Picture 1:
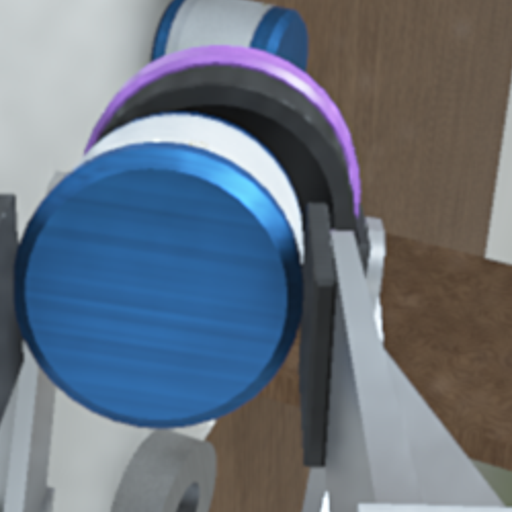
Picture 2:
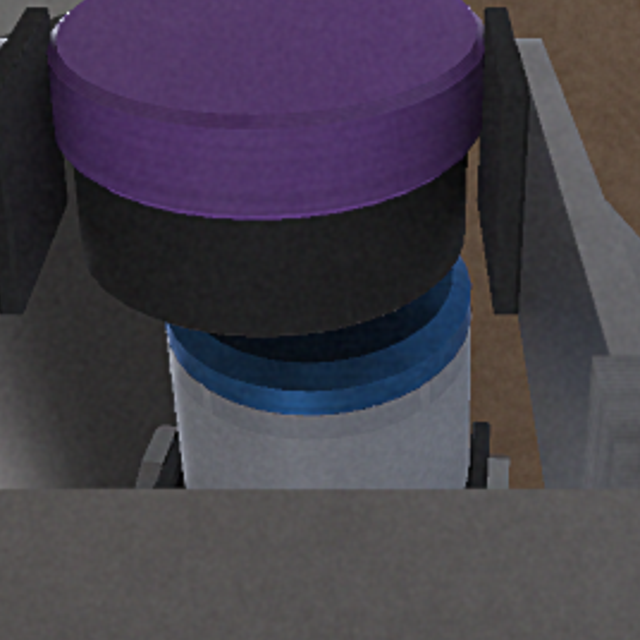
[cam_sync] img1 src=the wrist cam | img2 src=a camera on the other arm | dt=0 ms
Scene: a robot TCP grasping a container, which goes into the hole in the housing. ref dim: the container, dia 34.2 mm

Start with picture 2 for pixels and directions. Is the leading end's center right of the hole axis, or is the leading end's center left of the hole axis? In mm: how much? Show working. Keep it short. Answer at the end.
Leading end at (317, 272), hole at (274, 228)
Gap along the axis ≈ 5.5 mm
Pushed straight in, it lands at (316, 229)
Its miss has a component of 41.4 px right
Scale that way ≈ 9.16 px/mm
Offset = 41.4 / 9.16 = 4.5 mm
=> 4.5 mm right
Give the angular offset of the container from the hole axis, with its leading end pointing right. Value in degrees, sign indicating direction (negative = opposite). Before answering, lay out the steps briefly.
Leading end at (317, 272)
30 mm back along its center line: (327, 472)
If it were straight, that would be at (320, 487)
The difference has a component of 7.4 px right
At about 8.3 px/mm, that's 7.4 / 8.3 = 0.9 mm
Its back end leans asin(0.9 / 30) = 2° that way, so its leading end points left
=> -2
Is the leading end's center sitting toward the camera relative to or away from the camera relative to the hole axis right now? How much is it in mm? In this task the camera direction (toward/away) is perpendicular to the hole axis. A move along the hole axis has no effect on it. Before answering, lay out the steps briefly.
Picture 2: leading end at (317, 272), hole at (274, 228)
Picture 1: leading end at (181, 229), hole at (215, 221)
Let g be the gap along the axis, d the offset away from picture 2's camera, and s the offset to the right in picture 2
s ≈ 4.5 mm
In picture 2 it looks 5.0 mm out along the axis: 0.86 g - 0.5 d + 0.01 s = 5.0
In picture 1 it looks 1.8 mm out along the axis: 0.31 g - 0.95 d - 0.05 s = 1.8
Solving: g = 5.6 mm, d = -0.3 mm
=> 0.3 mm toward
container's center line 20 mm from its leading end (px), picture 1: (168, 265)
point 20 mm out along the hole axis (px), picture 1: (208, 268)
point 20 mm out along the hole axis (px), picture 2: (279, 380)
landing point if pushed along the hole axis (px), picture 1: (184, 218)
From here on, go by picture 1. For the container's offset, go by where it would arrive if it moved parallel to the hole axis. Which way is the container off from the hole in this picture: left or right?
left
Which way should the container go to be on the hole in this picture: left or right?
right
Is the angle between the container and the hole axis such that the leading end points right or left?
right
